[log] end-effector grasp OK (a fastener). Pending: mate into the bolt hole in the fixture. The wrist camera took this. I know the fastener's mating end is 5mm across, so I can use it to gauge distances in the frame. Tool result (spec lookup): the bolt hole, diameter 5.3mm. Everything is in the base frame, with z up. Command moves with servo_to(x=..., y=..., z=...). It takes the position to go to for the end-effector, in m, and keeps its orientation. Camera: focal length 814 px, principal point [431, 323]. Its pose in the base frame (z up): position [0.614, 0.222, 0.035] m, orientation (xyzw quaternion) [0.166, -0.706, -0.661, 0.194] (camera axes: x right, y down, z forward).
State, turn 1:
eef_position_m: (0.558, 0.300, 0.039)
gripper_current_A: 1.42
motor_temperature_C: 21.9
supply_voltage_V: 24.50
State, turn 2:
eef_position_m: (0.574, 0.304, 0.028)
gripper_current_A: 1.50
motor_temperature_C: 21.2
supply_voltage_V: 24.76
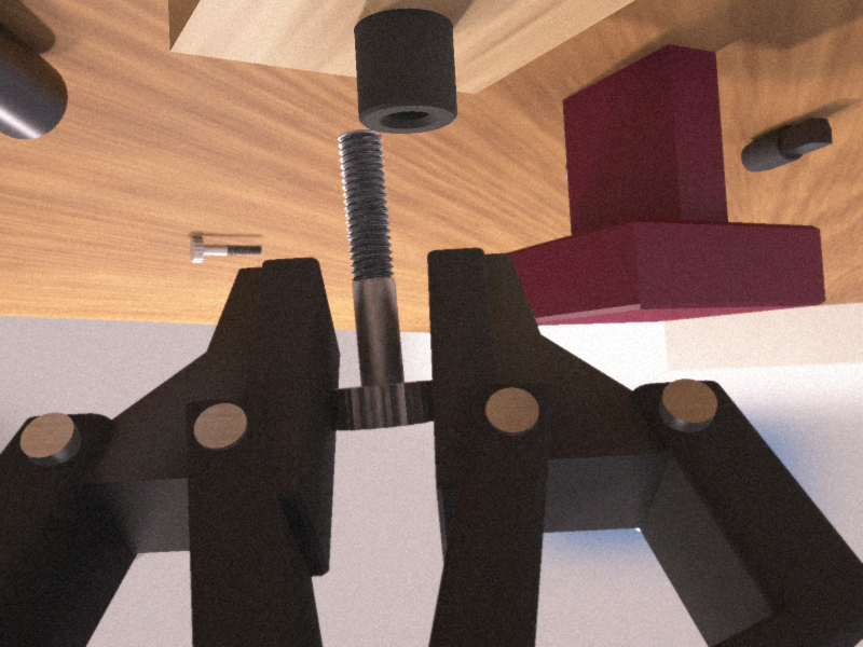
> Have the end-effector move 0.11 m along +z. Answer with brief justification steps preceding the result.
Now at (0.574, 0.304, 0.028)
Move by (0.000, 0.000, 0.110)
x: 0.574 + 0.000 = 0.574
y: 0.304 + 0.000 = 0.304
z: 0.028 + 0.110 = 0.138
So: servo_to(x=0.574, y=0.304, z=0.138)

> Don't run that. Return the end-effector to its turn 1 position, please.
servo_to(x=0.558, y=0.300, z=0.039)

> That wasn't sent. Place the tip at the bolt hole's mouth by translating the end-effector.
servo_to(x=0.566, y=0.307, z=0.025)
